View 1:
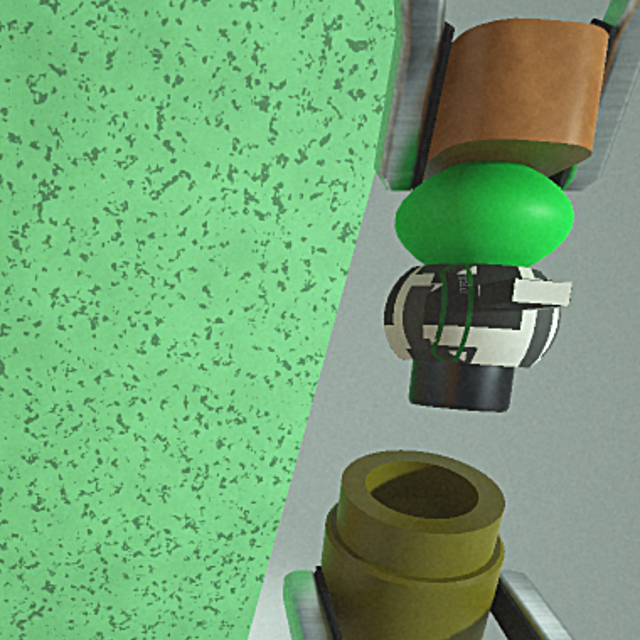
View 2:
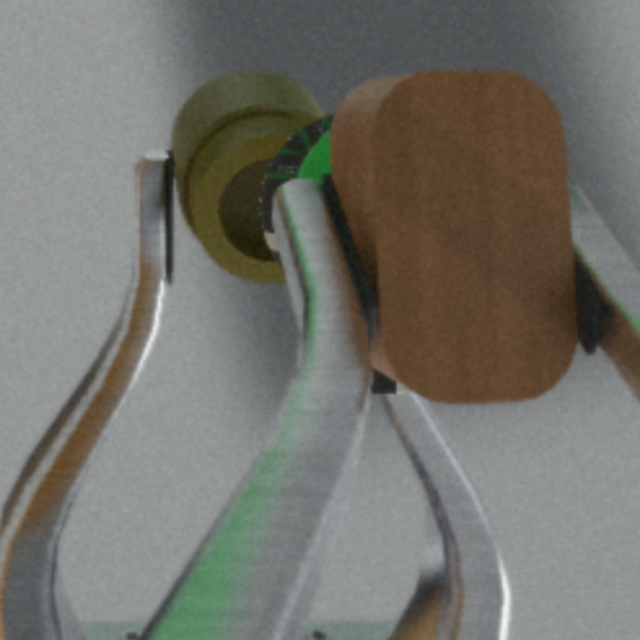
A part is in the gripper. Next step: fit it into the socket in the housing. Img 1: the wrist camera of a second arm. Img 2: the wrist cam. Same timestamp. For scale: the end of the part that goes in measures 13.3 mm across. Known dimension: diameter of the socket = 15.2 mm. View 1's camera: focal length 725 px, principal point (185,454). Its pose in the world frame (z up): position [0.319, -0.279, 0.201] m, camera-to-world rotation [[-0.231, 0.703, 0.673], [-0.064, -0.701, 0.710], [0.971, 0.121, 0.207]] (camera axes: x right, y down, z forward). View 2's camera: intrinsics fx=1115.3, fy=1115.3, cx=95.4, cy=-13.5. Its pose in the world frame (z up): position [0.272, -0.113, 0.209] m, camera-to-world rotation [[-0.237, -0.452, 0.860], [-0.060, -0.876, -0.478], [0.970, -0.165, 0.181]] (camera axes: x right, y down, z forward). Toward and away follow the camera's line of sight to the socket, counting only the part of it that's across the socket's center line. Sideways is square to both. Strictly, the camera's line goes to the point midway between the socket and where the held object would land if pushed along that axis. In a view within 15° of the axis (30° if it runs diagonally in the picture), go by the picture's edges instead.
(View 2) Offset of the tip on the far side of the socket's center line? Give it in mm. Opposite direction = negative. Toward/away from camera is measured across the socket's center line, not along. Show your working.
View 2: tip at (328,203), socket at (274,210)
View 1: tip at (457,407), socket at (421,488)
Let g be the gap along the axis, d the offset away from view 2's camera, and s the offset to the right in view 2
s ≈ 6.8 mm
In view 2 it looks 1.4 mm out along the axis: 0.44 g + 0.9 d - 0.04 s = 1.4
In view 1 it looks 12.0 mm out along the axis: 0.86 g - 0.36 d + 0.36 s = 12.0
Solving: g = 9.9 mm, d = -3.0 mm
=> -3.0
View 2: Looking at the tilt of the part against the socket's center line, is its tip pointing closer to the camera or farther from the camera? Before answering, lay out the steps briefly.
Tip at (328,203)
30 mm back along its center line: (415,221)
If it were straight, that would be at (392,330)
The difference has a component of 81.4 px closer to the camera
At about 9.13 px/mm, that's 81.4 / 9.13 = 8.9 mm
Its tail end leans asin(8.9 / 30) = 17° that way, so its tip points farther from the camera
=> farther
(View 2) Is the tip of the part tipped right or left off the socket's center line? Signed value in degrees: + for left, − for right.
12
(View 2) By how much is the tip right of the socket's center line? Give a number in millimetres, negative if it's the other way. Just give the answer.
6.8
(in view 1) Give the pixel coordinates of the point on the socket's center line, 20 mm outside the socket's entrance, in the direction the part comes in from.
(446,353)
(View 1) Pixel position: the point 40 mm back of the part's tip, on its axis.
(495,103)
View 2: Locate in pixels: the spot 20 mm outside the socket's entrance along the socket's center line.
(302,283)
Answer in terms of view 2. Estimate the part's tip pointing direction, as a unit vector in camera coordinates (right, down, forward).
[-0.08, 0.13, 0.99]
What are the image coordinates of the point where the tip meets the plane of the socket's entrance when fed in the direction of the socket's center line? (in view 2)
(313,172)
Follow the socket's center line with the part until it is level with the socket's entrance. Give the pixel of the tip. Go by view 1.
(444,468)
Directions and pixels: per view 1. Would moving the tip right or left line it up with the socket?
left
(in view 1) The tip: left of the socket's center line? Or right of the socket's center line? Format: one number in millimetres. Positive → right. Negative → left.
2.6
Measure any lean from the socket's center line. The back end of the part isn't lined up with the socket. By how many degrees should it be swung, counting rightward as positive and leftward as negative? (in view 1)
+4°
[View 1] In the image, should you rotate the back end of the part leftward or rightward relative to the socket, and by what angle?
Rightward, 4°
